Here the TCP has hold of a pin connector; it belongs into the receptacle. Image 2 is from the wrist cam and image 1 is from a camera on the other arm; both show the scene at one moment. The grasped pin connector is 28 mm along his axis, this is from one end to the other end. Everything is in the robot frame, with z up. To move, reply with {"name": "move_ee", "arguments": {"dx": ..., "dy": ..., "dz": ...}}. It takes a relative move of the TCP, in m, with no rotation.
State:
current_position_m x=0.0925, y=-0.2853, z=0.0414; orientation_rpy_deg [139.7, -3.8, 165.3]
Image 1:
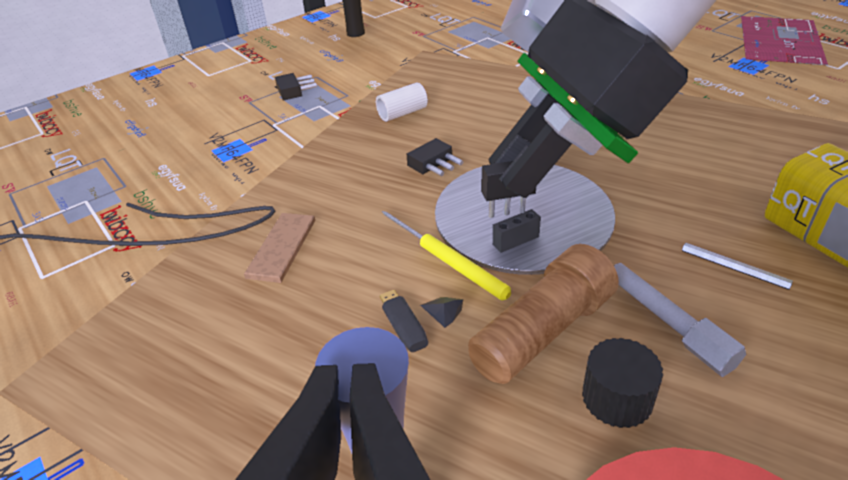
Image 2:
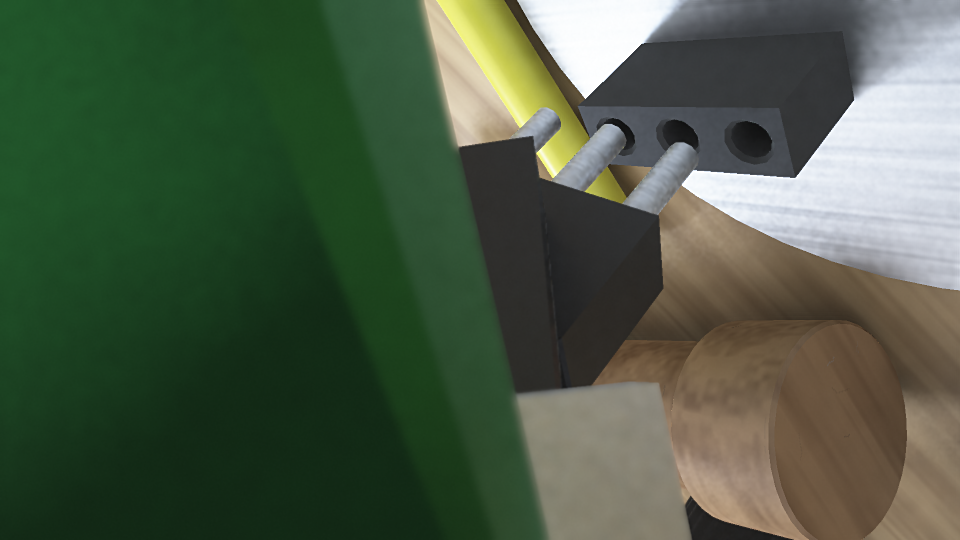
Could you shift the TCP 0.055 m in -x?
{"name": "move_ee", "arguments": {"dx": -0.0550, "dy": 0.0000, "dz": 0.0000}}

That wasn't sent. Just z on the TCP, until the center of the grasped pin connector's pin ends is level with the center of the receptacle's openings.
{"name": "move_ee", "arguments": {"dx": 0.0000, "dy": 0.0000, "dz": -0.0042}}
